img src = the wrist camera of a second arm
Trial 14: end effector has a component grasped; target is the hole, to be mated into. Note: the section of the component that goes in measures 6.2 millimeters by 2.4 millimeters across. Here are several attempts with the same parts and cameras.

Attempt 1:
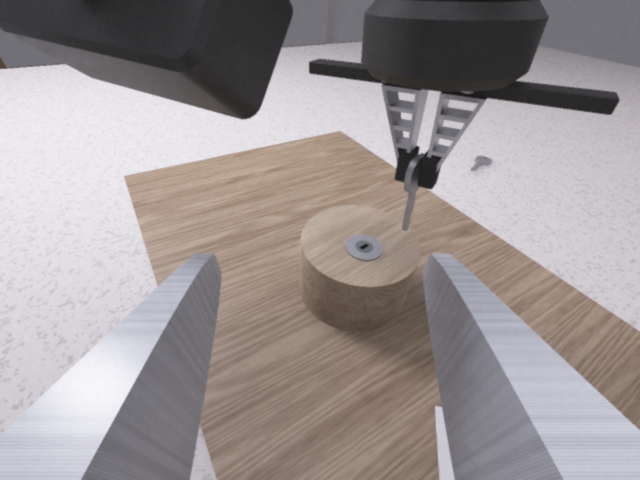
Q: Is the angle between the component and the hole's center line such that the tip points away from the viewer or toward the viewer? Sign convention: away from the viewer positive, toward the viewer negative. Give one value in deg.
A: -2

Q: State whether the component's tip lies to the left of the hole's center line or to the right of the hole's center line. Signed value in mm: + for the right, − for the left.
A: +23

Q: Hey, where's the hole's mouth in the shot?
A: (364, 246)

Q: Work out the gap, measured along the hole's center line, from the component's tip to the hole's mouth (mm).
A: 18

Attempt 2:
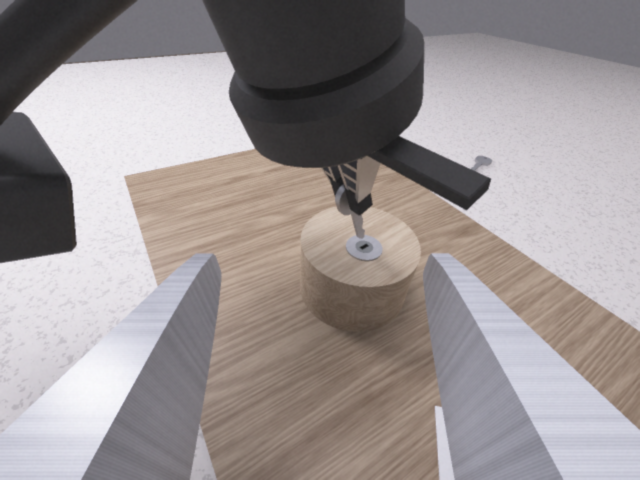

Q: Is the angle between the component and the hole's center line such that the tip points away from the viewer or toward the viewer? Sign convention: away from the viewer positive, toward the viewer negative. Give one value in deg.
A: +17

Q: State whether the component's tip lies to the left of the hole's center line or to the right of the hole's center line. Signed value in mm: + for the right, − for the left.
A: -3

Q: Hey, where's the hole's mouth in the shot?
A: (364, 246)

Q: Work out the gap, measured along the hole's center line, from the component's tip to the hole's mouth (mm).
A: 12

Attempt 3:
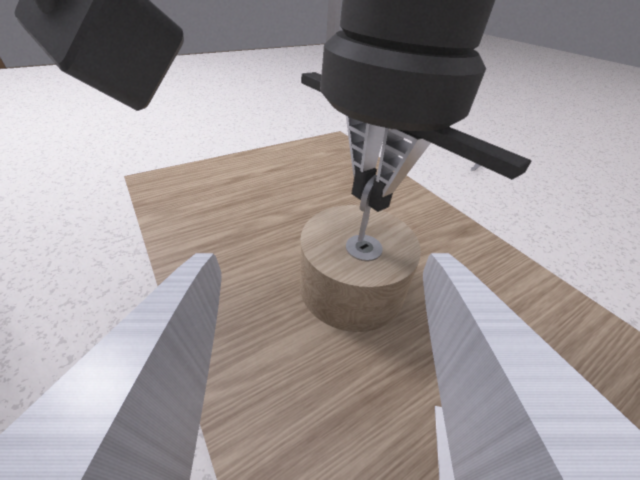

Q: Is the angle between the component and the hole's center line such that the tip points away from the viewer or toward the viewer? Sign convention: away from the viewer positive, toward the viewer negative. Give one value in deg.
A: +2

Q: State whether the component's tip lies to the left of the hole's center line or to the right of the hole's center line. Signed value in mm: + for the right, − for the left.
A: -3

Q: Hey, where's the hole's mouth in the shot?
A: (364, 246)

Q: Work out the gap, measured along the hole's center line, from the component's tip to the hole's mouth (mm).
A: 2

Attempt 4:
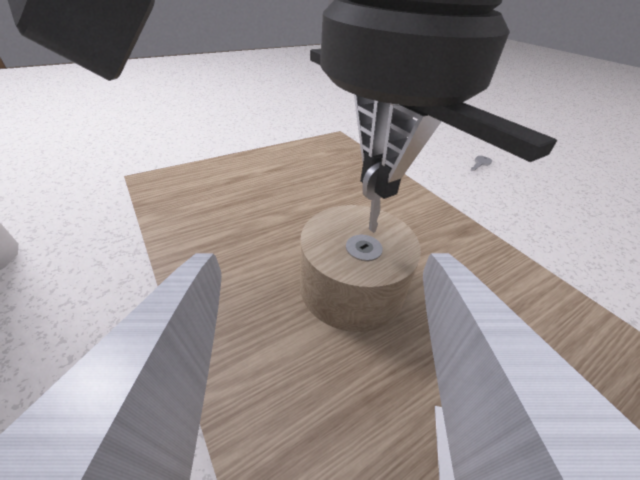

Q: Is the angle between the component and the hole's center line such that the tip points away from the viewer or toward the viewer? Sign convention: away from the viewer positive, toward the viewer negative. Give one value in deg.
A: +6

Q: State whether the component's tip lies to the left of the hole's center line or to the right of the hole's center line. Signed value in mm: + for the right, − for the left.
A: +4

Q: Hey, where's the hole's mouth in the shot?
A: (364, 246)

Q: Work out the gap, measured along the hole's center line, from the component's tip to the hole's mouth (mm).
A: 16

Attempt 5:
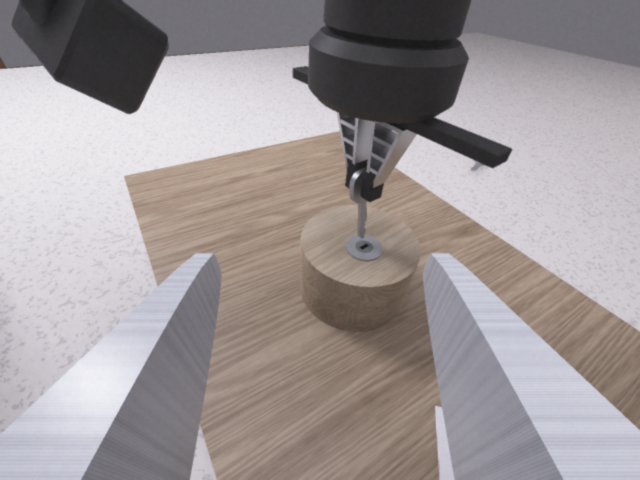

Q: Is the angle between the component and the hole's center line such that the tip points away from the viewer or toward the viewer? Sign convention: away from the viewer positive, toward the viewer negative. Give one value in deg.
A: -3

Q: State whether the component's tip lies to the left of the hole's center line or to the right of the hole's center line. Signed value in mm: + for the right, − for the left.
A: -3

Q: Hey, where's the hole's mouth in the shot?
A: (364, 246)

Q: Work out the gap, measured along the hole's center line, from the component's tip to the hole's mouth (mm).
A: 4

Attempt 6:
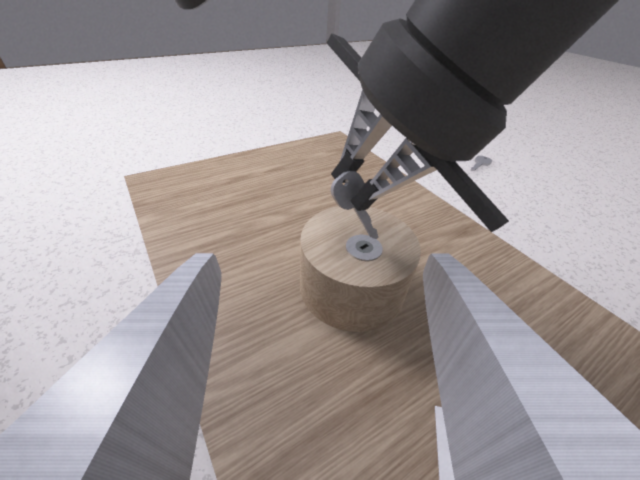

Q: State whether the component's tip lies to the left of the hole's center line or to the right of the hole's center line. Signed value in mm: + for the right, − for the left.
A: +7

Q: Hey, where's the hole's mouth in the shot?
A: (364, 246)

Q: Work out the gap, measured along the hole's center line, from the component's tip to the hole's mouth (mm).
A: 9
